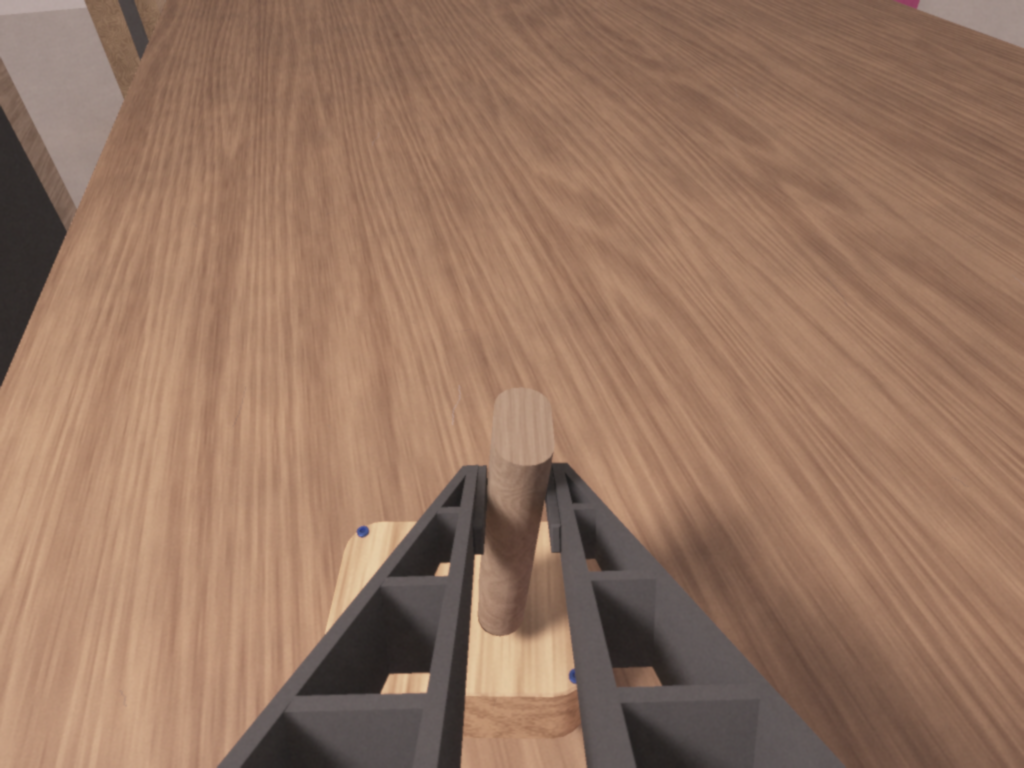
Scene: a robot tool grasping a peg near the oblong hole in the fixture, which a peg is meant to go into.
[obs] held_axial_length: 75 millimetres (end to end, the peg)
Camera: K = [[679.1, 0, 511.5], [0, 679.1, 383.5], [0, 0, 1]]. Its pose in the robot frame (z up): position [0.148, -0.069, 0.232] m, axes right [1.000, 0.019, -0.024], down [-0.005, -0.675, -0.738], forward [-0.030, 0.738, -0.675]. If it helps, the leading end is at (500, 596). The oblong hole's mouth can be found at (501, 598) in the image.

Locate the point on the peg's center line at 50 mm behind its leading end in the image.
(514, 493)
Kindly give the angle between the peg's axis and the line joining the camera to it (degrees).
31°
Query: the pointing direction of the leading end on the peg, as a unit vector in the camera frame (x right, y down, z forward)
[-0.08, 0.74, 0.67]
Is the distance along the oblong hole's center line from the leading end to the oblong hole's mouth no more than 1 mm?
No
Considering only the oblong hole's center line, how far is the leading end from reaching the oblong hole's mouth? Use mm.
12.1 mm
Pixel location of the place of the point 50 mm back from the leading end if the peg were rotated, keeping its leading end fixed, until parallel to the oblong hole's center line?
(493, 493)
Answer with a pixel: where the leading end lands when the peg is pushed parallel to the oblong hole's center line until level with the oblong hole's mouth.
(502, 616)
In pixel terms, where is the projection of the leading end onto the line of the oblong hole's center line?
(499, 577)
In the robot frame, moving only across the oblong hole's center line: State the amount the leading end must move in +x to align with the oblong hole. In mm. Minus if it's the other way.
-0.5
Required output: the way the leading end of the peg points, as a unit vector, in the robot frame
[-0.11, -0.01, -0.99]
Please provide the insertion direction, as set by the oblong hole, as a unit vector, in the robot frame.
[0.00, 0.00, -1.00]
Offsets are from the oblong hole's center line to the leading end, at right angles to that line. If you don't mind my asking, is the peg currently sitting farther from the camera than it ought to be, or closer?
closer
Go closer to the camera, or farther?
Farther.
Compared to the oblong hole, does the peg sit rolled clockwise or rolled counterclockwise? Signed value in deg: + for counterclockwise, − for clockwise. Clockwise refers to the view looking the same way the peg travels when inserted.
2
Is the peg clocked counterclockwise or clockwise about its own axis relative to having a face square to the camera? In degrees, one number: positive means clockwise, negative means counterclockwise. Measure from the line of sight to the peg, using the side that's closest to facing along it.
-7
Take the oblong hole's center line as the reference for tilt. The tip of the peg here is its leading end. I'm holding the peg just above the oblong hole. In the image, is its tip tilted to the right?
No
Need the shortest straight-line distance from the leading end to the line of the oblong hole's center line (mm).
6.6 mm
